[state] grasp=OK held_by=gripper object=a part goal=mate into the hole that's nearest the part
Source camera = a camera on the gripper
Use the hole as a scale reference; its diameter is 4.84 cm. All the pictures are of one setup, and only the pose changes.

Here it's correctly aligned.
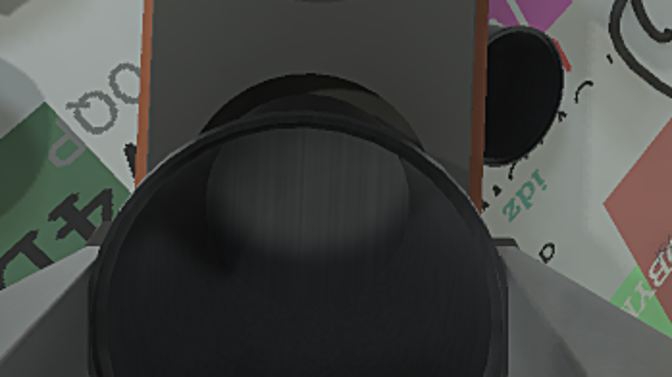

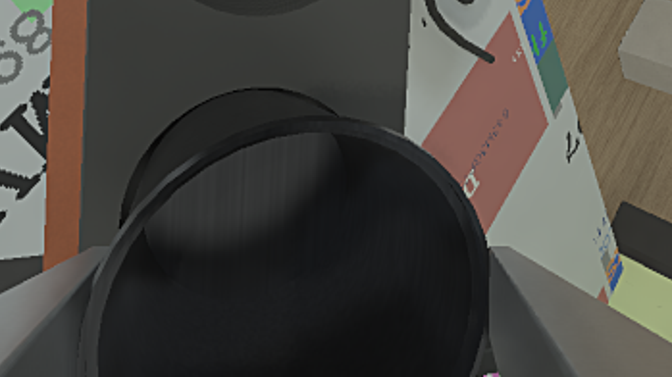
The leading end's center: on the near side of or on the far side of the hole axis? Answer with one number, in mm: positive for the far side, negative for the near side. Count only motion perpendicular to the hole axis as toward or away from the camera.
-4

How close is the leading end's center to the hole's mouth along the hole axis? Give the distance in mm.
0 mm

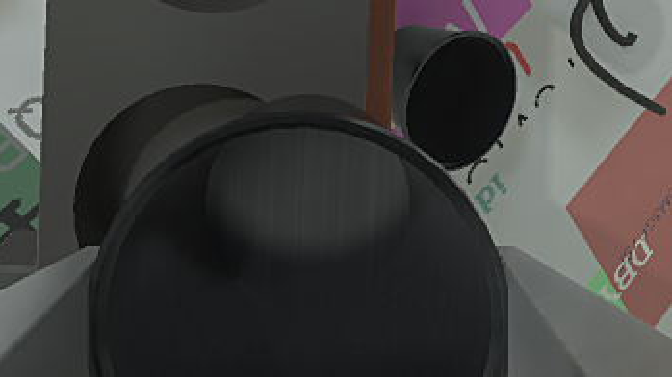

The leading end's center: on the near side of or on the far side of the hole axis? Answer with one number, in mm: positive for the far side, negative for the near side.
-6

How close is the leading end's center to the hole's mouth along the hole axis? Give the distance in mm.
0 mm

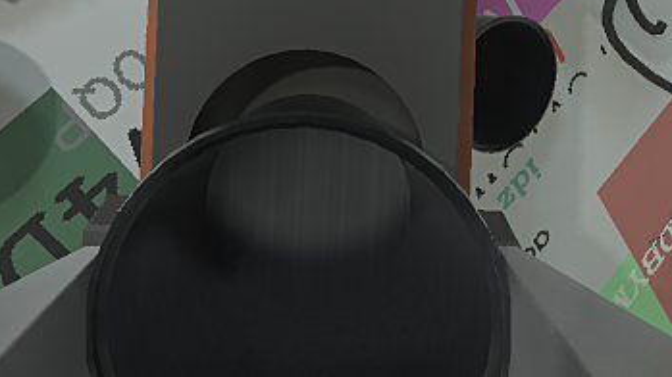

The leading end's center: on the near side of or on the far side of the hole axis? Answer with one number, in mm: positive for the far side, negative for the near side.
2

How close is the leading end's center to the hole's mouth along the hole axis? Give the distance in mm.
9 mm

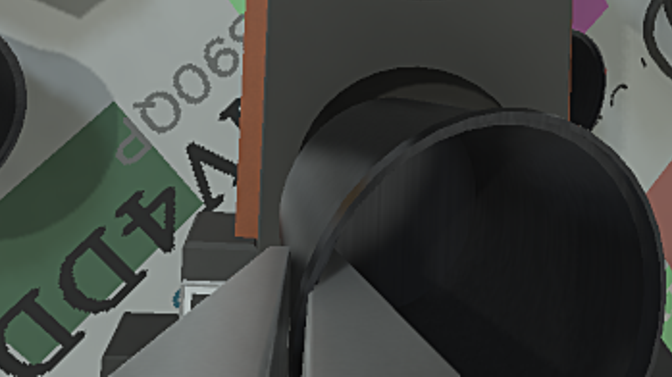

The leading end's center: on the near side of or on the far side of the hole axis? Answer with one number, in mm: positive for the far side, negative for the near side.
-2

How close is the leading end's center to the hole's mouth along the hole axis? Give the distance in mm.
11 mm

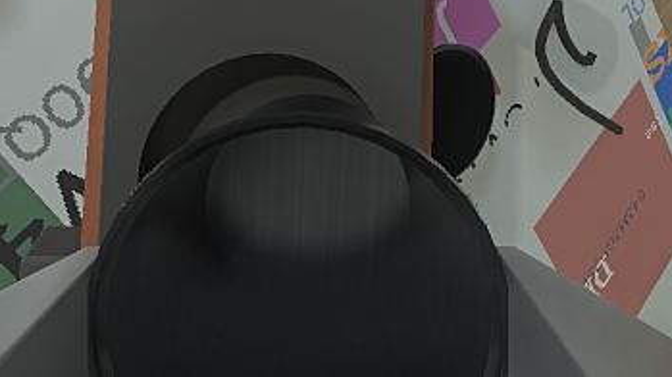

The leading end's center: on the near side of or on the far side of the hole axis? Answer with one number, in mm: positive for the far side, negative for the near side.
4

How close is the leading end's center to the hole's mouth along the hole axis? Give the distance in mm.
3 mm

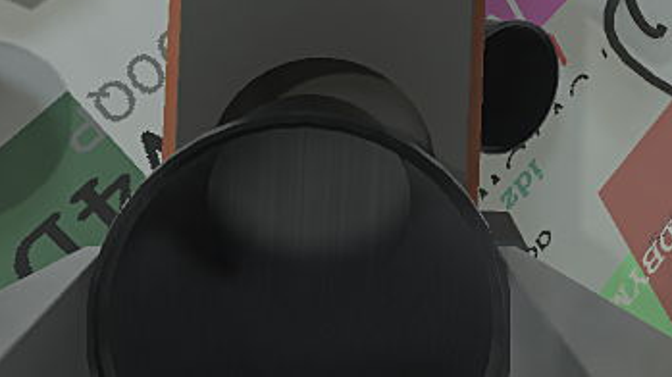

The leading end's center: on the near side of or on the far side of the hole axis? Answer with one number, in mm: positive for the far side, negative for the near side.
-1

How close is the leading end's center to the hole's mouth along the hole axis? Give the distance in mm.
16 mm

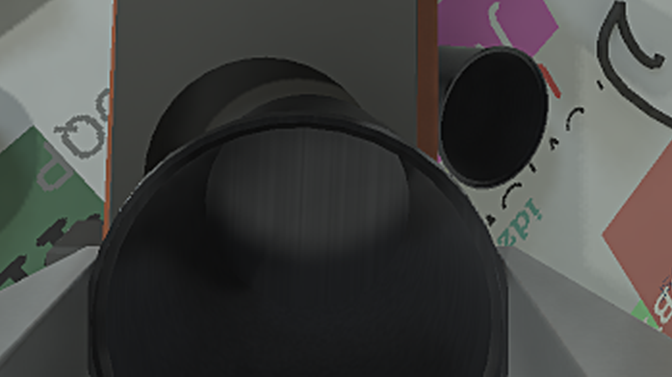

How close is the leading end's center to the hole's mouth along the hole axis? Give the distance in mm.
8 mm
